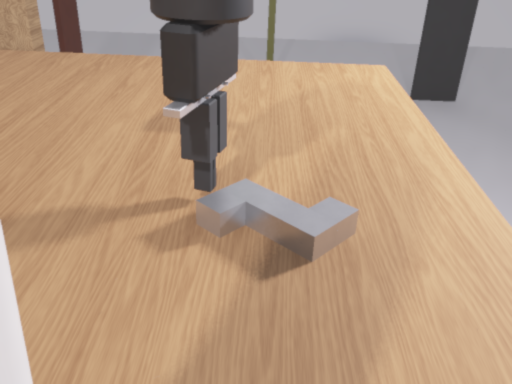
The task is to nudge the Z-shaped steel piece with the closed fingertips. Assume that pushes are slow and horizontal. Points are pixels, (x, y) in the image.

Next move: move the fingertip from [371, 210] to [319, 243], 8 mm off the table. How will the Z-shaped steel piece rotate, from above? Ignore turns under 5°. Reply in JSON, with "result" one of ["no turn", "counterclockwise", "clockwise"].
{"result": "clockwise"}
